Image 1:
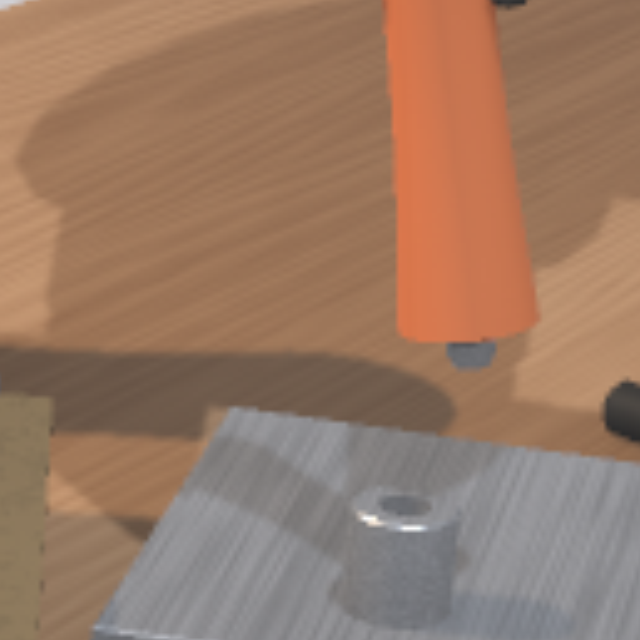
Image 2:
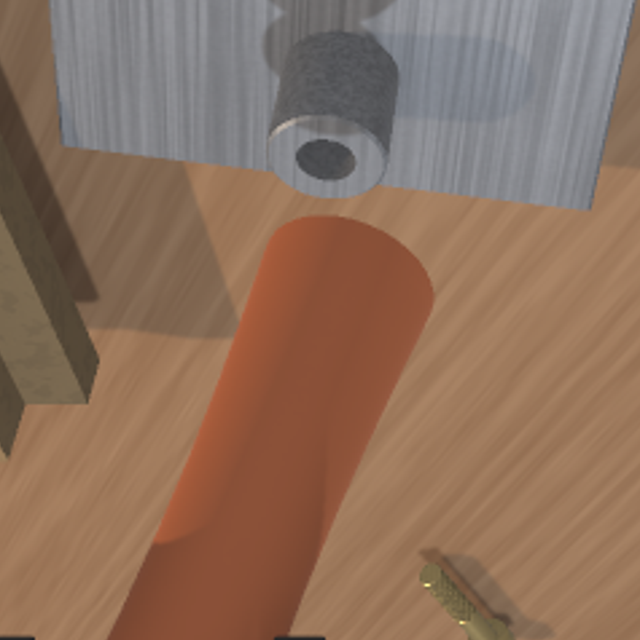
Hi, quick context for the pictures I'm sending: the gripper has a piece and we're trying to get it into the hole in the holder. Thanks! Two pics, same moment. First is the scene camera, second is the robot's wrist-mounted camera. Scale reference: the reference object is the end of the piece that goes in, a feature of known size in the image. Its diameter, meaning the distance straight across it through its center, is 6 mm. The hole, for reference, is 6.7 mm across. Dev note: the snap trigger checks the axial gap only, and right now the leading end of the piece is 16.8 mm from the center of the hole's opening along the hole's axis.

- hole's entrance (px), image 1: (405, 505)
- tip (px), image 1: (472, 364)
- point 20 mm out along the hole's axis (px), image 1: (418, 352)
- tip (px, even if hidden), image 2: (364, 242)
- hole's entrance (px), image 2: (325, 160)
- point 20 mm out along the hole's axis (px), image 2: (300, 304)
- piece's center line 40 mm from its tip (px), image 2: (223, 579)
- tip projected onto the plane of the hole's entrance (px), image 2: (381, 121)
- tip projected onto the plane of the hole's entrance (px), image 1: (460, 491)
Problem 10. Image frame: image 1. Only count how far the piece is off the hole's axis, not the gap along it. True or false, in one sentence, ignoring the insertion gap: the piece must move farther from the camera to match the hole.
False, it must not move farther from the camera.
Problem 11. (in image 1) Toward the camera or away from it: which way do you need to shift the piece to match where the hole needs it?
Toward
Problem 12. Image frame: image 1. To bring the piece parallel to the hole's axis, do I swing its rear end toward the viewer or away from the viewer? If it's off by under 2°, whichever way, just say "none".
toward
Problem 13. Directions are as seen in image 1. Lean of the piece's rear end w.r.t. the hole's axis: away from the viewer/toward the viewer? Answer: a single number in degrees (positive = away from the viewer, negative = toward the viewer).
4
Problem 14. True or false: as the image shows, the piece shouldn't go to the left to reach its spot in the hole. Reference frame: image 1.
False
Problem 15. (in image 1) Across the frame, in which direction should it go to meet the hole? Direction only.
left
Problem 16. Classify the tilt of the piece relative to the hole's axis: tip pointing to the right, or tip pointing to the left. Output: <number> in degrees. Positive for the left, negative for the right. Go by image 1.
-10
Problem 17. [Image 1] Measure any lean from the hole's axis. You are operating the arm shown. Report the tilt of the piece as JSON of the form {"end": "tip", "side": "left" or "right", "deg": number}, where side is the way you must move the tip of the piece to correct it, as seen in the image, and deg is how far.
{"end": "tip", "side": "left", "deg": 10}
